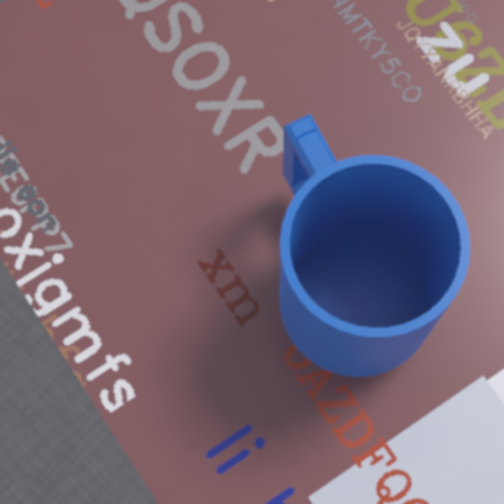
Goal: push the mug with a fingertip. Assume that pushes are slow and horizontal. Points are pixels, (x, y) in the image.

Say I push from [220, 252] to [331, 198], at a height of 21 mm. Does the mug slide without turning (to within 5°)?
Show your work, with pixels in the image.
In the image, it goes mostly right.
The center of mass is at [357, 265]. Projected to the push's height, it's at [354, 276].
The push's line passes above the center of mass.
Pushing right, above the center of mass, turns it clockwise.
Answer: No
